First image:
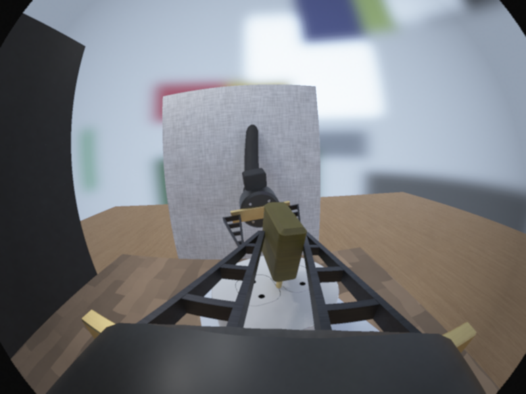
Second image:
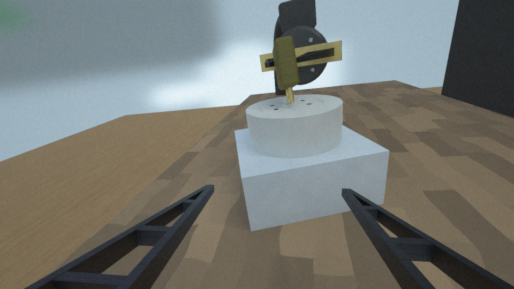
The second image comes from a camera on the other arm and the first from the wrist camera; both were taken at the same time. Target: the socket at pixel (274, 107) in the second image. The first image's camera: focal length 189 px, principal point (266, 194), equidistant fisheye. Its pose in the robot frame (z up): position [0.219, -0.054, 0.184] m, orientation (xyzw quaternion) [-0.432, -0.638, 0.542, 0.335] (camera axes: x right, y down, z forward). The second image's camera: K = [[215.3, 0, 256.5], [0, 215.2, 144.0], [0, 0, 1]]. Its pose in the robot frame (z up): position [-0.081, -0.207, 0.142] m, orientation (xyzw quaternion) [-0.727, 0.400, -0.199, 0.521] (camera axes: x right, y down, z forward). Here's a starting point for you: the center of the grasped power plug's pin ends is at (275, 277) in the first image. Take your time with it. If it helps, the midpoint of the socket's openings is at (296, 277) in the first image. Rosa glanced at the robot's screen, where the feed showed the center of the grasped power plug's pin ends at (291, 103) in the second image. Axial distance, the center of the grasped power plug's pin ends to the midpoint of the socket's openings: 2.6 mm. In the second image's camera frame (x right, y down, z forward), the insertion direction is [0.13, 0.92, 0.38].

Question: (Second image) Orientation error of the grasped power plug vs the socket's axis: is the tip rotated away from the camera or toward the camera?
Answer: Toward
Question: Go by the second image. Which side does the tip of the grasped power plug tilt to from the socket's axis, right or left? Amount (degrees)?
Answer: 5 degrees right
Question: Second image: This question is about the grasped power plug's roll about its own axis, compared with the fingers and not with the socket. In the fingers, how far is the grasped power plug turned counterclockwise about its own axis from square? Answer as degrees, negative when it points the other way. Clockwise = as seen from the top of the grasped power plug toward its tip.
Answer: 19
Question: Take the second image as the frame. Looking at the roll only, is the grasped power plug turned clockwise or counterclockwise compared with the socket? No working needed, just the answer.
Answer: Clockwise
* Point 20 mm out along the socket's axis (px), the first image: (297, 256)
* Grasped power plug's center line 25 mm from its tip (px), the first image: (278, 254)
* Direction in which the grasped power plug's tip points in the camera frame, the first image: [-0.07, 0.92, 0.38]
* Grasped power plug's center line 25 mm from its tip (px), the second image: (286, 77)
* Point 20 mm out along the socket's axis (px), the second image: (271, 87)
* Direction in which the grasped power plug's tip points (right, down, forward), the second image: [0.19, 0.97, 0.16]
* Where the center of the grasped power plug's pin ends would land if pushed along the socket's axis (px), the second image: (291, 105)
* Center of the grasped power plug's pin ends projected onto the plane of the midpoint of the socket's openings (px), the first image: (275, 280)
